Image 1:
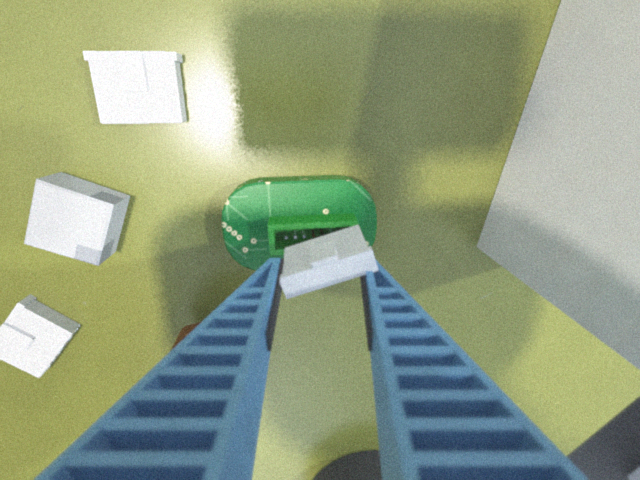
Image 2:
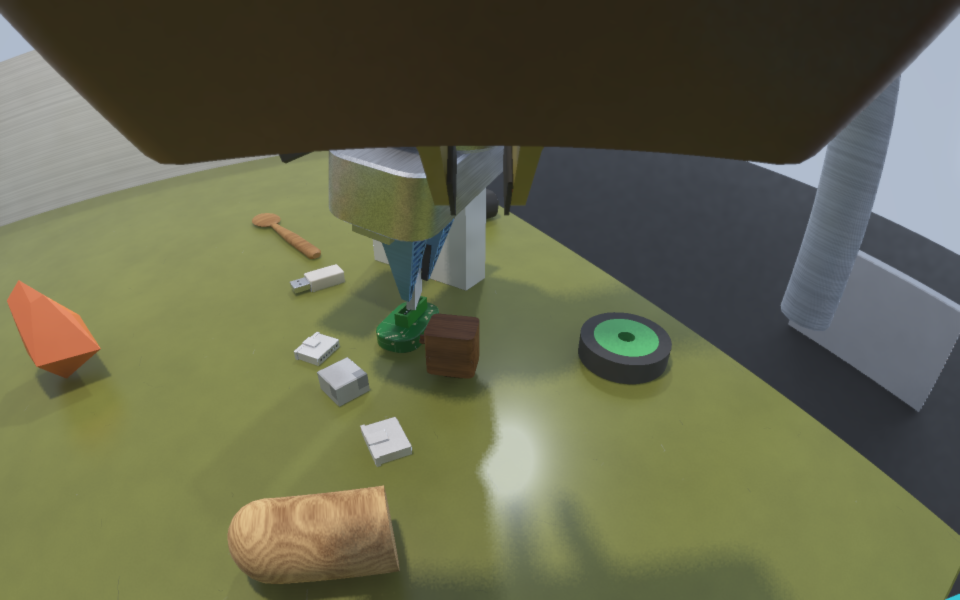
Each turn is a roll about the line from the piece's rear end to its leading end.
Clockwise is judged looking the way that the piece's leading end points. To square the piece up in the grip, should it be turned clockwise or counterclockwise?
Clockwise

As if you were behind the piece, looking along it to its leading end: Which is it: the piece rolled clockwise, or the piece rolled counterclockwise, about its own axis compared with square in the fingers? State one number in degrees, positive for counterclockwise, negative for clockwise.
17.4

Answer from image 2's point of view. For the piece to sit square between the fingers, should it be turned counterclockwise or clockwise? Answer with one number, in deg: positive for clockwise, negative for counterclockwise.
17.4

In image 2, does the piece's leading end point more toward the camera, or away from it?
Away
